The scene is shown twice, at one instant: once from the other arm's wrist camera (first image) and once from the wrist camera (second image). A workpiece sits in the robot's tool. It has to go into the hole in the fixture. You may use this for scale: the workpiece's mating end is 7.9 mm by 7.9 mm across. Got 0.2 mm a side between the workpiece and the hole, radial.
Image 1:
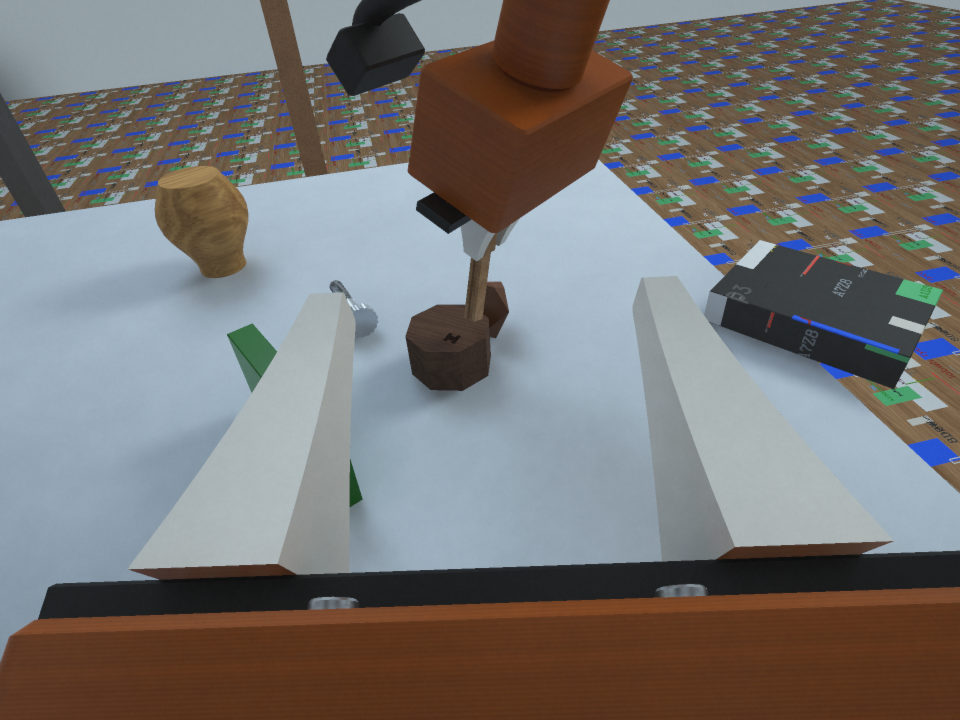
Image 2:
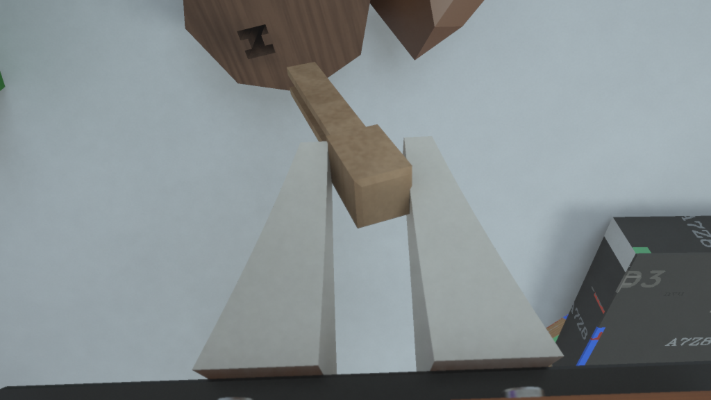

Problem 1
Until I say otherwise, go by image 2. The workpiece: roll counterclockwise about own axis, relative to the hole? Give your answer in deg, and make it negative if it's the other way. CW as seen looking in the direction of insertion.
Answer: -10

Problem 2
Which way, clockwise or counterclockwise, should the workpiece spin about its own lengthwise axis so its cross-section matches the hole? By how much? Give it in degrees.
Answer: Counterclockwise, 10°

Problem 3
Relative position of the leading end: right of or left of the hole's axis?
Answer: Right

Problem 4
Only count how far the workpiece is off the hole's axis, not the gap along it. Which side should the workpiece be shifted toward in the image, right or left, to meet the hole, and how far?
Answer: Left, 14.5 mm

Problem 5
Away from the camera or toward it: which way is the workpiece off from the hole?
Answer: away

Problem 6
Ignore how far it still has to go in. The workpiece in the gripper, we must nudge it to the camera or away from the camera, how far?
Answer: To the camera, 1.6 mm.

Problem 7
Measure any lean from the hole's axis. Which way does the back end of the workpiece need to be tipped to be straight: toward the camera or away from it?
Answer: The back end needs to be tipped away from the camera.

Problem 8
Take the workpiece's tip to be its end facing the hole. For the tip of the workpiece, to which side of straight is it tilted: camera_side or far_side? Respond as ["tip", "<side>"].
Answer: ["tip", "far_side"]

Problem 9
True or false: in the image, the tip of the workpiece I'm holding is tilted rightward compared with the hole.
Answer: False

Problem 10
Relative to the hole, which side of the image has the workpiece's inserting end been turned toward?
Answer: Left
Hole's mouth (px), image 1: (451,338)
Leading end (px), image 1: (473,318)
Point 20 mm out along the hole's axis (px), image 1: (448,310)
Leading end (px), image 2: (302,78)
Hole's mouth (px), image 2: (256,42)
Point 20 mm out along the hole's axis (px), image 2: (244,73)
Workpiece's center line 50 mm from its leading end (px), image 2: (366,172)
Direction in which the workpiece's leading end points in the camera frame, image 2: [-0.34, -0.57, 0.75]
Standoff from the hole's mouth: 9.6 mm
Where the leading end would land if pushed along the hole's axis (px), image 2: (304,63)
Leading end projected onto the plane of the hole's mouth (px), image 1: (474,331)

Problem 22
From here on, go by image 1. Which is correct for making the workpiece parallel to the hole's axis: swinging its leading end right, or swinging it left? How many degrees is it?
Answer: Right, 11°
